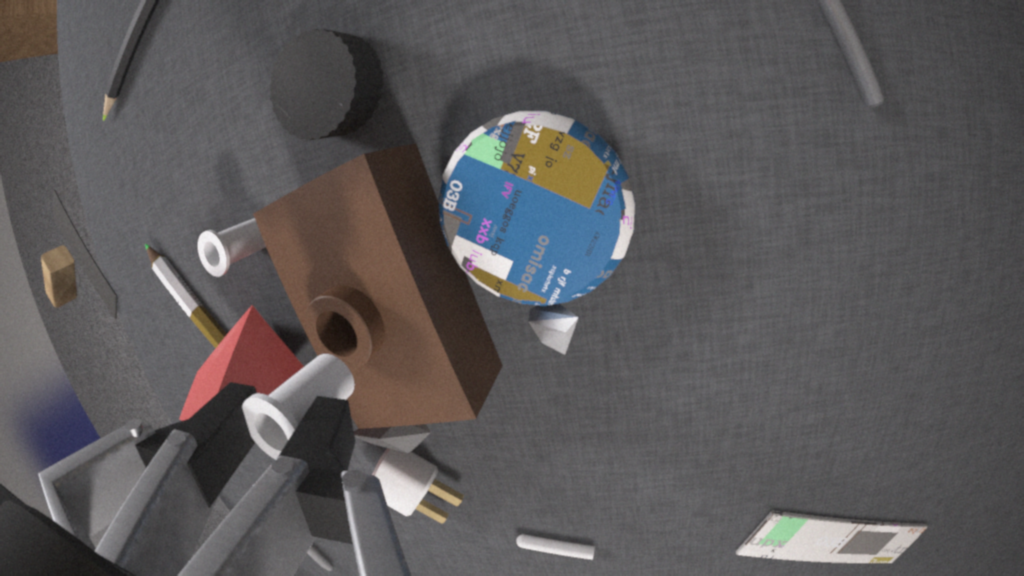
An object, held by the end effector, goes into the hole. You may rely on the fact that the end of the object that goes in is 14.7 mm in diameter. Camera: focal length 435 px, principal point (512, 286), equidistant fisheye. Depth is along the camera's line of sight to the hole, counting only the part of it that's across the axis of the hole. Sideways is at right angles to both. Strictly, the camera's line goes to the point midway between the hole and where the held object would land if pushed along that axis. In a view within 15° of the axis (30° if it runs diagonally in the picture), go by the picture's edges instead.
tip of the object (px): (333, 376)
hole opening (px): (336, 334)
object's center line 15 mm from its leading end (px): (303, 402)
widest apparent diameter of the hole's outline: 51 px
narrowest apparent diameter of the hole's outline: 34 px
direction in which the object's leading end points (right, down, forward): [0.24, -0.32, 0.92]
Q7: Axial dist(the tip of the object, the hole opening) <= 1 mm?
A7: no
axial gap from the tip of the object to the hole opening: 13 mm
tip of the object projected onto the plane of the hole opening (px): (356, 354)
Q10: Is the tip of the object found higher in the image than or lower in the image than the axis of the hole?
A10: lower
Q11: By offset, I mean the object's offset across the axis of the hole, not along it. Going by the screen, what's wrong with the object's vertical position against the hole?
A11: It's low
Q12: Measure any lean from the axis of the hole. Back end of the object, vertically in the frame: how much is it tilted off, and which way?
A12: 2°, up
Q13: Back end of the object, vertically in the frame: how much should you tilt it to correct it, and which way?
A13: 2°, down
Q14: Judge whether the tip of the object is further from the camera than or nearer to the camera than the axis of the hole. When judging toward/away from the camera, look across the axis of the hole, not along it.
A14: nearer
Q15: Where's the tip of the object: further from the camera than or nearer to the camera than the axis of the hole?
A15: nearer
